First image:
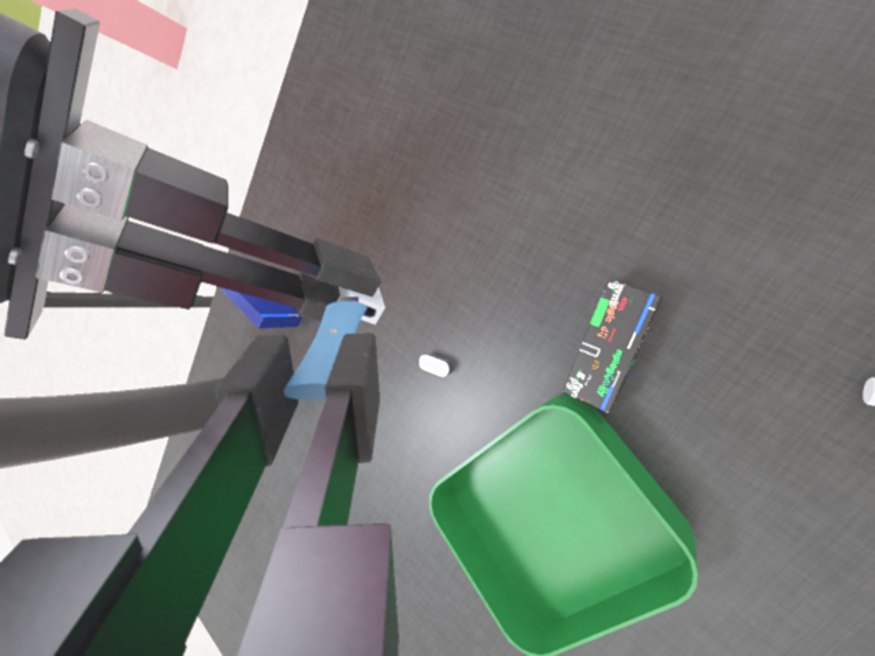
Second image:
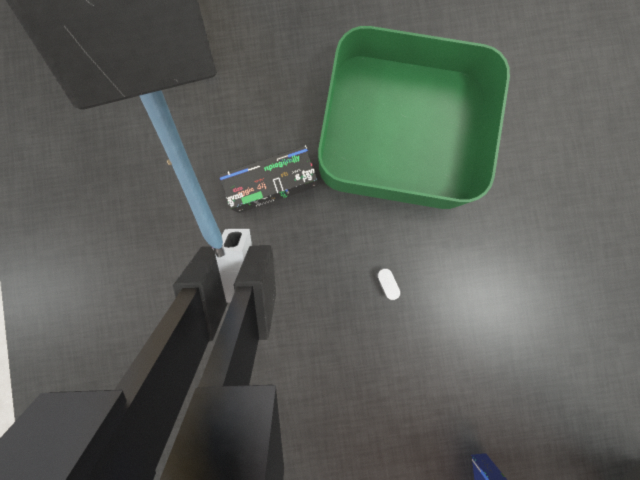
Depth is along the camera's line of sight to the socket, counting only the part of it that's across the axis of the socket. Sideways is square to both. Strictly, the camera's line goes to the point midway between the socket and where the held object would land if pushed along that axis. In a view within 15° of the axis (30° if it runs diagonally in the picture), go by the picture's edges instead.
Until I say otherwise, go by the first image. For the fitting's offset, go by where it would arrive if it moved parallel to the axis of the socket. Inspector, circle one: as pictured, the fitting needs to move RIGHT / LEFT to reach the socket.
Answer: Right

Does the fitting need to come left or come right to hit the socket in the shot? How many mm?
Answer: Right, 5.0 mm

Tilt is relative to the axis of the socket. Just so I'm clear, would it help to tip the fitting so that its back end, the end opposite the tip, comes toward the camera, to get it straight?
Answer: No

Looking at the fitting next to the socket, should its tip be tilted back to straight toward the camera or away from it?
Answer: Its tip should be tilted back toward the camera.

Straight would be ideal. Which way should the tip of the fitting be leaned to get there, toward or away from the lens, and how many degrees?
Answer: Toward the lens, 11.2°

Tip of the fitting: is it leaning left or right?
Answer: Right.

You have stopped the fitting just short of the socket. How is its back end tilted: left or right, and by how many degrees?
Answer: Left, 11.8°

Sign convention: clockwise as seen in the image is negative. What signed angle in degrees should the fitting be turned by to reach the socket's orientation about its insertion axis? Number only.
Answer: -30.7

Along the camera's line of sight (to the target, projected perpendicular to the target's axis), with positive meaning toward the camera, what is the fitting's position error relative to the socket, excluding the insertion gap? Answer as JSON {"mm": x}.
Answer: {"mm": 7.4}
